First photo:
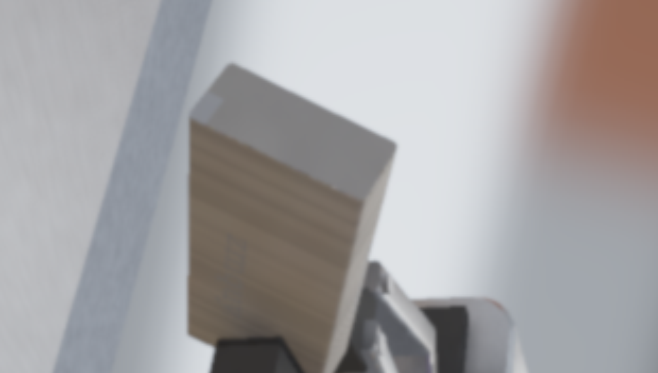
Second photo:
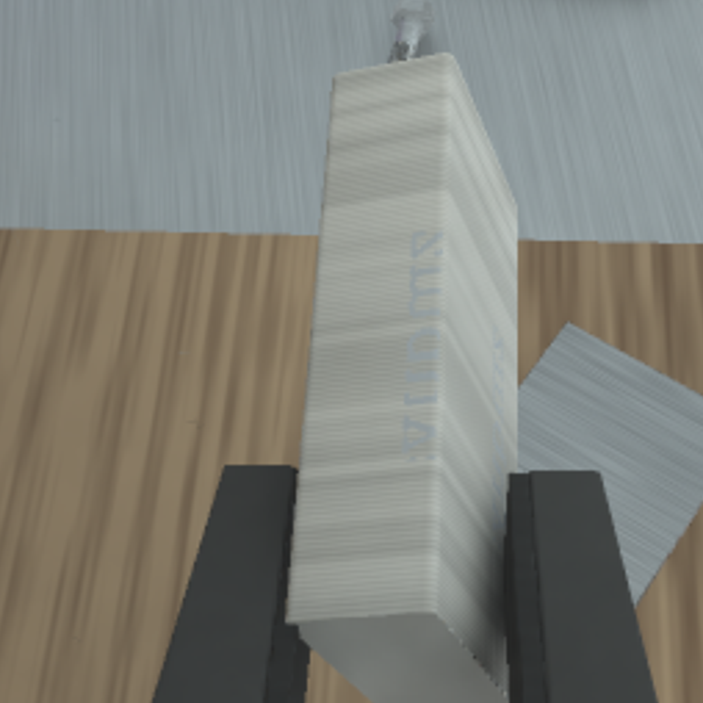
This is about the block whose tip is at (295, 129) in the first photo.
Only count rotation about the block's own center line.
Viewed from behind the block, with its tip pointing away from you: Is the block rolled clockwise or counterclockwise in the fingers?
counterclockwise
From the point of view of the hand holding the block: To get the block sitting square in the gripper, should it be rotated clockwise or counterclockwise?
clockwise
